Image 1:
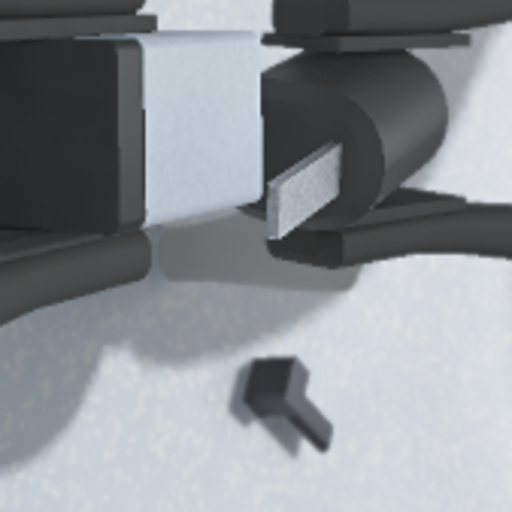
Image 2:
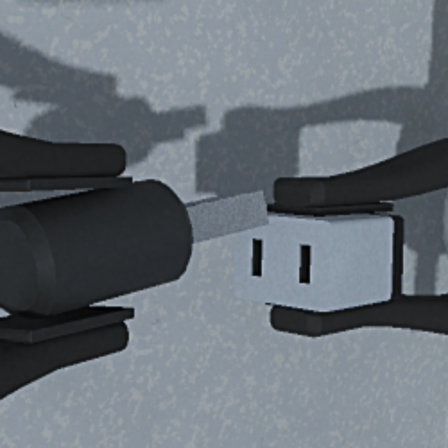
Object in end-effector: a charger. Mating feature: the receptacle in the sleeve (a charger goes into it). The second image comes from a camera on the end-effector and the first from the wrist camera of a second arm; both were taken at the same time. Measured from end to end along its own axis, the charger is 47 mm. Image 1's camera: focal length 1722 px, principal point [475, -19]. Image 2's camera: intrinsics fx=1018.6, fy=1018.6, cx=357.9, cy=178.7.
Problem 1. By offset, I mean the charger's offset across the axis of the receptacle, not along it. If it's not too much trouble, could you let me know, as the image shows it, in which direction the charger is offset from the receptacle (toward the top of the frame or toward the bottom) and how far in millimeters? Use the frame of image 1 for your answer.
Toward the bottom of the frame, 10.5 mm
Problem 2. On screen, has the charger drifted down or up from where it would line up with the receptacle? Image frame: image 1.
Down
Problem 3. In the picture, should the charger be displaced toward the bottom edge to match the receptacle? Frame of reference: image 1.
No
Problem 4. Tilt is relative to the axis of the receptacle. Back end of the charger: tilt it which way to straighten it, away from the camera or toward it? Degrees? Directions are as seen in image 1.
Toward the camera, 5°
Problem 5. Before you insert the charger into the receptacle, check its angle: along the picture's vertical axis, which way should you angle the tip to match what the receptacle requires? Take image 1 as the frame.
Up
